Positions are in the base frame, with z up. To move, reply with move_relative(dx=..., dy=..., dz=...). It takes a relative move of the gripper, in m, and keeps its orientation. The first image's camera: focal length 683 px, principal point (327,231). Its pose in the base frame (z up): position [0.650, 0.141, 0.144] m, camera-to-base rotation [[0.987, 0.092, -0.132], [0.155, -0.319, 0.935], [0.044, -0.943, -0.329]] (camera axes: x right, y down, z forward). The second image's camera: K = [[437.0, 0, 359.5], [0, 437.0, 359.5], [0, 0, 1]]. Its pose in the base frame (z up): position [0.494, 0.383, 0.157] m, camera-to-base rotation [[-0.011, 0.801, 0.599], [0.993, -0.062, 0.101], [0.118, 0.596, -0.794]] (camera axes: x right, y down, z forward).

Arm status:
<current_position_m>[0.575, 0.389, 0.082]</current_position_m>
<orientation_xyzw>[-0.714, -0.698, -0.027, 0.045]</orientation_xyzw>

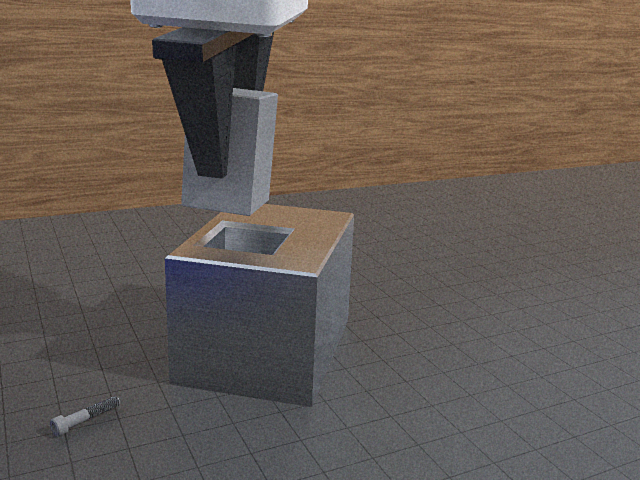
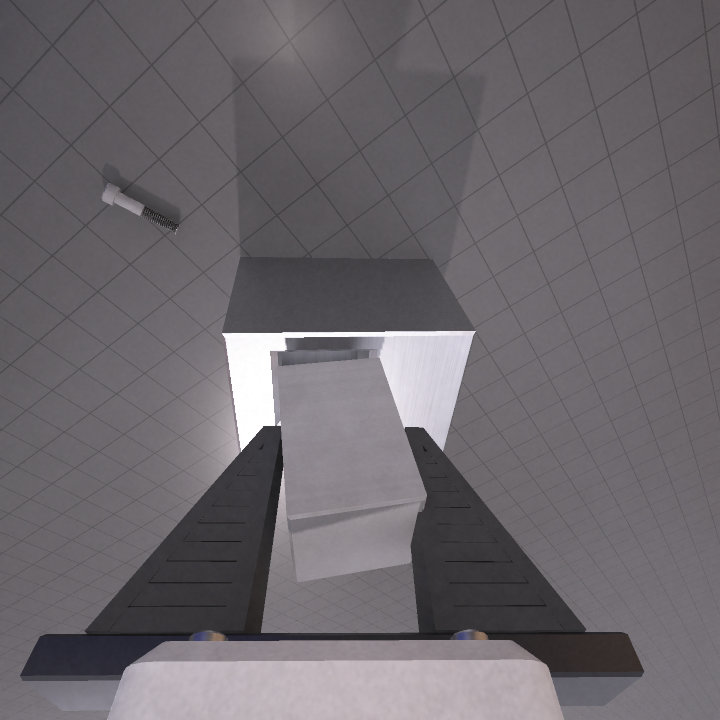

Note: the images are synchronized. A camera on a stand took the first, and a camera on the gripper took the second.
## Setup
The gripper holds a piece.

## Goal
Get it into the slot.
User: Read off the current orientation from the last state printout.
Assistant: [-0.714, -0.698, -0.027, 0.045]
